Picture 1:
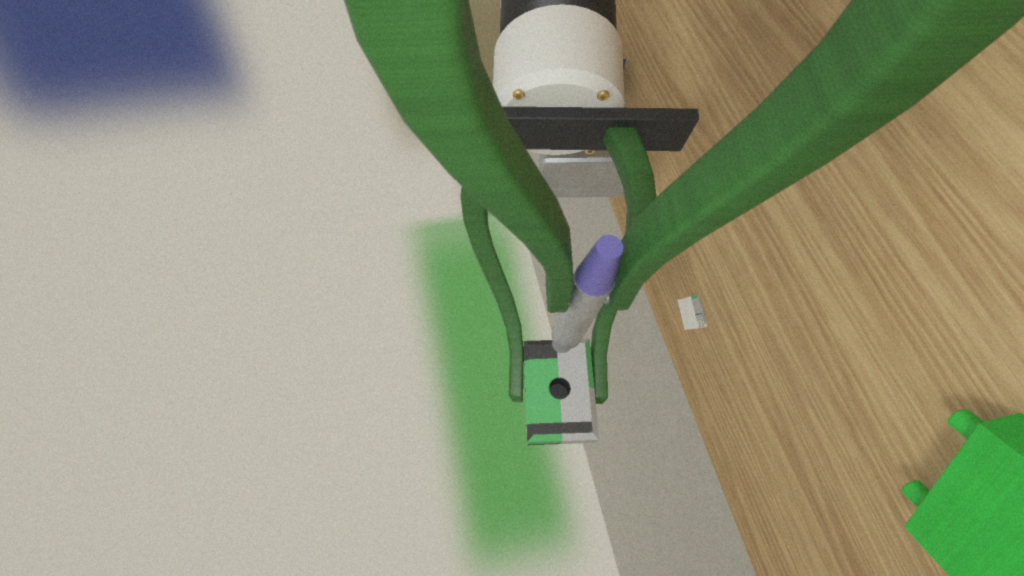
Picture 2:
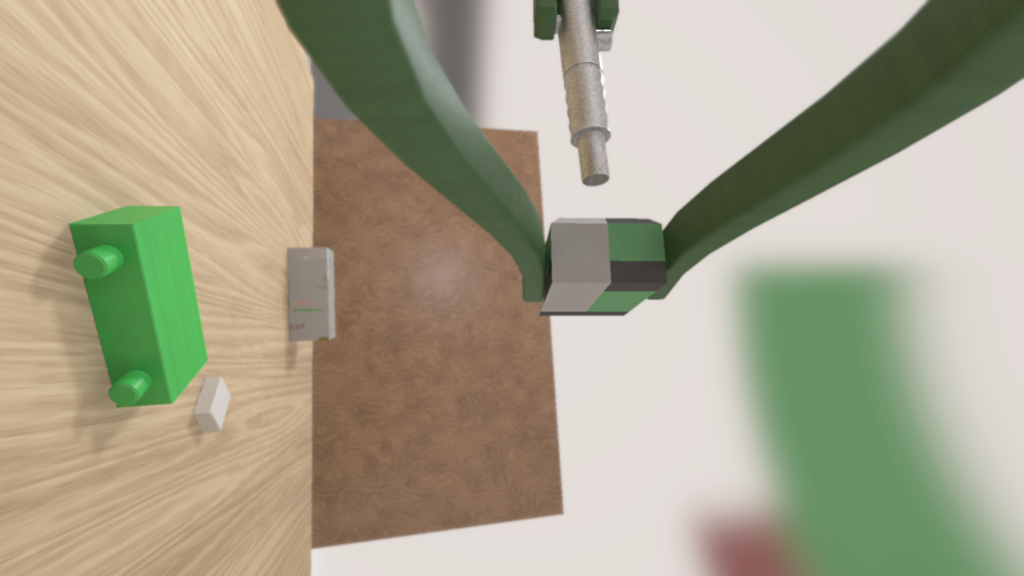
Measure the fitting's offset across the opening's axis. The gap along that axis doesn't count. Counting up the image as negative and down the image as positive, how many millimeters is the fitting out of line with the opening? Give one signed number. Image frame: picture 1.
-13 mm
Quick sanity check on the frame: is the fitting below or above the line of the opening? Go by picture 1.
Above
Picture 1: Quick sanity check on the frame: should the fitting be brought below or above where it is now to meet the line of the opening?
Below
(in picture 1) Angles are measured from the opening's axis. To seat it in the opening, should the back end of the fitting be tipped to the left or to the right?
left
